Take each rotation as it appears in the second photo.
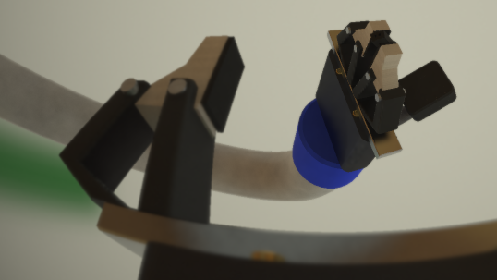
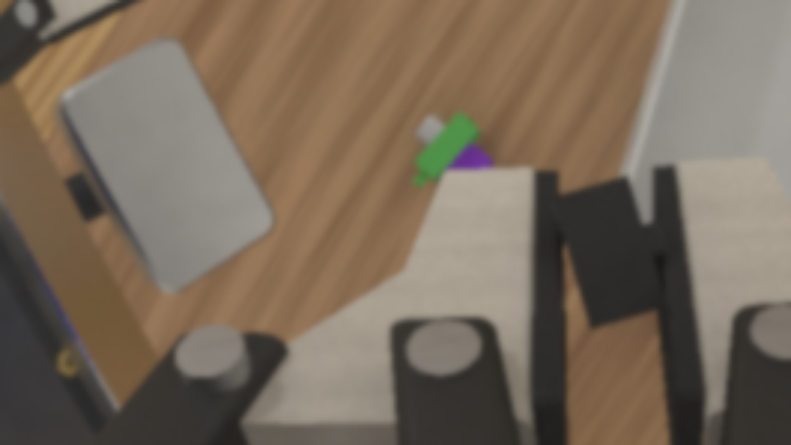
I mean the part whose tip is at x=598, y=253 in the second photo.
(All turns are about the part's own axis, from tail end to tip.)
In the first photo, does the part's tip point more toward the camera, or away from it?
Toward

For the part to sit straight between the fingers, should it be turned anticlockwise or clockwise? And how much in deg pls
Clockwise, 14°
